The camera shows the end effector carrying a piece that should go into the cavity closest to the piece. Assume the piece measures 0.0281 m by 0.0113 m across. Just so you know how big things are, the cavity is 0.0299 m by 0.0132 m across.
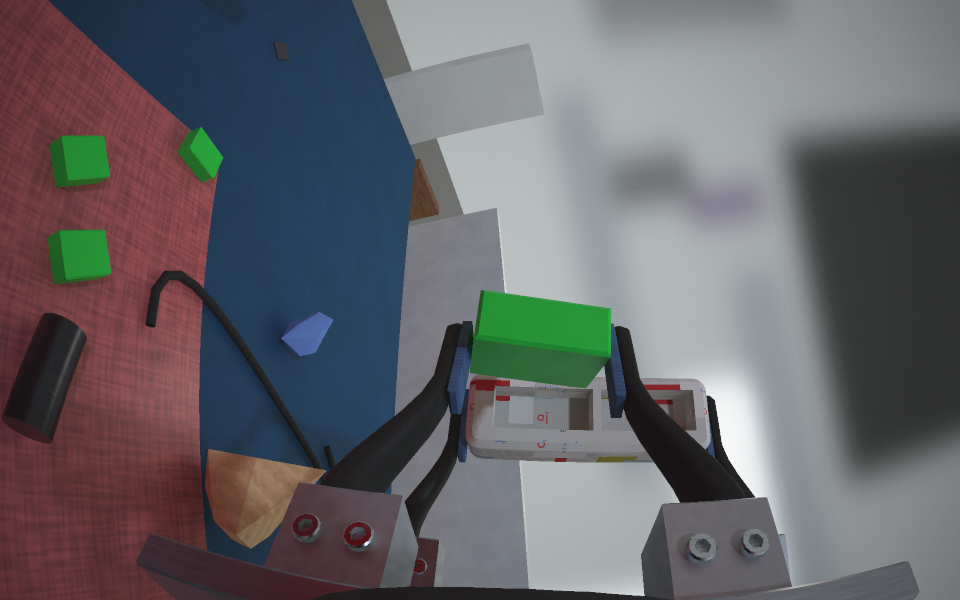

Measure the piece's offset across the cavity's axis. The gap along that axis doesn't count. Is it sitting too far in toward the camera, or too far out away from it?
Too far out away from it

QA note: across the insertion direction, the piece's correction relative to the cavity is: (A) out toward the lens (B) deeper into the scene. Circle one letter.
A

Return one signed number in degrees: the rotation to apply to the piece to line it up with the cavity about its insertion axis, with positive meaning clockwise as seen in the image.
-3

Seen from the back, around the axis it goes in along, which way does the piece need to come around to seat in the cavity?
Counterclockwise

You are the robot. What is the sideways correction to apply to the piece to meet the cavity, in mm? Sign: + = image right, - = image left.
+5.3 mm

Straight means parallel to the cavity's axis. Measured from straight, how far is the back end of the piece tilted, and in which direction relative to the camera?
2°, toward the camera

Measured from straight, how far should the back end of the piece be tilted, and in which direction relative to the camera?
2°, away from the camera

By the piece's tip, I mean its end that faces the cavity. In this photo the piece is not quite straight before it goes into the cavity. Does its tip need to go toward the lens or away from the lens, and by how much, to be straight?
Toward the lens, 2°

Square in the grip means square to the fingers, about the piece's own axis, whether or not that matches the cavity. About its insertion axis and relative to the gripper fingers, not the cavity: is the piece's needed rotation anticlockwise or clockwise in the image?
anticlockwise

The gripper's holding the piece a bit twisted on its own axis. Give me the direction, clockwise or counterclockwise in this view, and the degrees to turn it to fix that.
Counterclockwise, 3°

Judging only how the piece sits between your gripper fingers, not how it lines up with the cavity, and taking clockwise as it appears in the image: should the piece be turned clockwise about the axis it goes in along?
No

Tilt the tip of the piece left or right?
Right

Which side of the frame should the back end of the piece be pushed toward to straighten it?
Left

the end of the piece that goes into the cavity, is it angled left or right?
left
